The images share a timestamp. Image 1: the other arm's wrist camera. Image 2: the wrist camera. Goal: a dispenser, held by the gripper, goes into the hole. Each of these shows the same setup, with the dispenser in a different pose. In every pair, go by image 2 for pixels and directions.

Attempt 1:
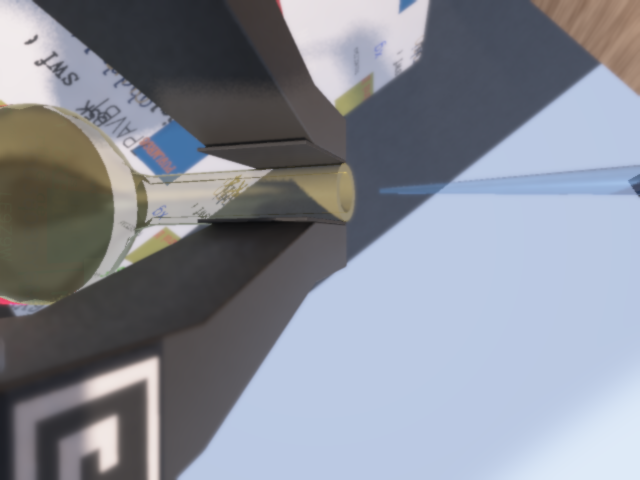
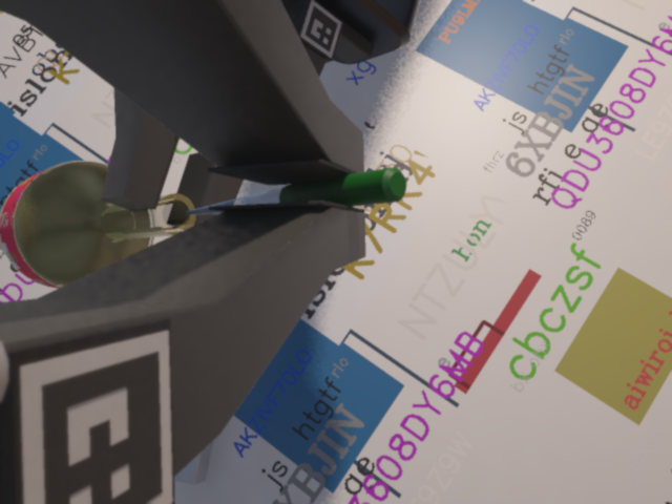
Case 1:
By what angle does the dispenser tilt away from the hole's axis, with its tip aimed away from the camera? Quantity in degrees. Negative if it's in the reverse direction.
0

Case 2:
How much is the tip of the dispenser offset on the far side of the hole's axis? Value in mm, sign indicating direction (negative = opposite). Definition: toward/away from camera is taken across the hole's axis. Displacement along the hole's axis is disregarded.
0.0
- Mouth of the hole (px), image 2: x=176, y=214
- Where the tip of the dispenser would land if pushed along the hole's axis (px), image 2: x=176, y=214
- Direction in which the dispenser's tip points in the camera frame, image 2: [-0.64, 0.00, 0.77]

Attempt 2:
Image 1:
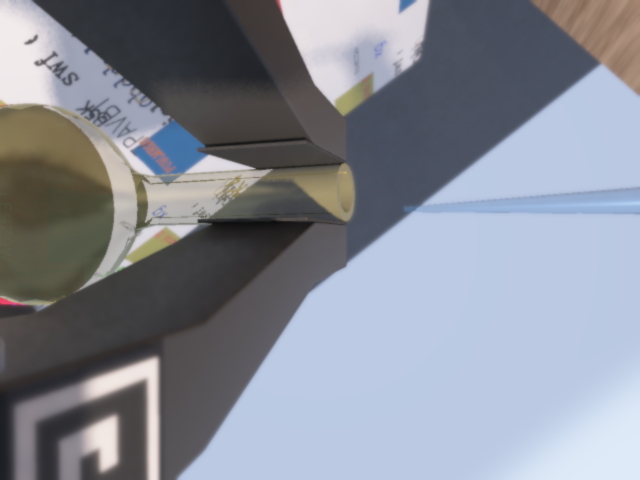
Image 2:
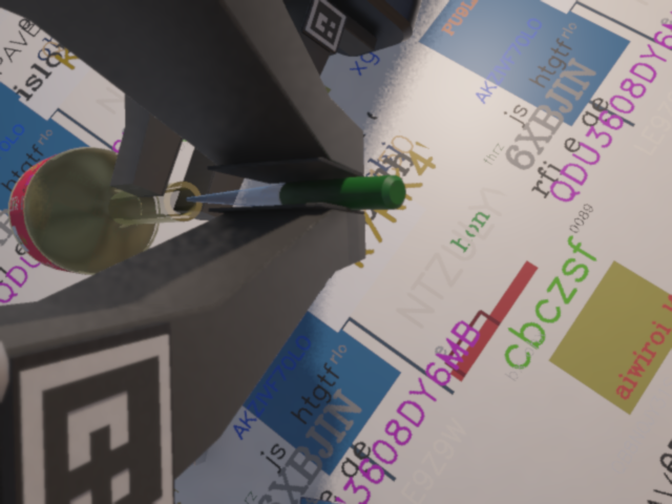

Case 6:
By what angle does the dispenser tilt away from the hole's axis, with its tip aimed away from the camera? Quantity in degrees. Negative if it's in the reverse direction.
0

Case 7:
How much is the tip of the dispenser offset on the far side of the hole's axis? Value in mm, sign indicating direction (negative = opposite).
-4.5
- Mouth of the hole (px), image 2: x=183, y=201
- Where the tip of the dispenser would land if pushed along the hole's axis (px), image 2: x=170, y=201
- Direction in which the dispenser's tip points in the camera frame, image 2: [-0.64, -0.06, 0.77]
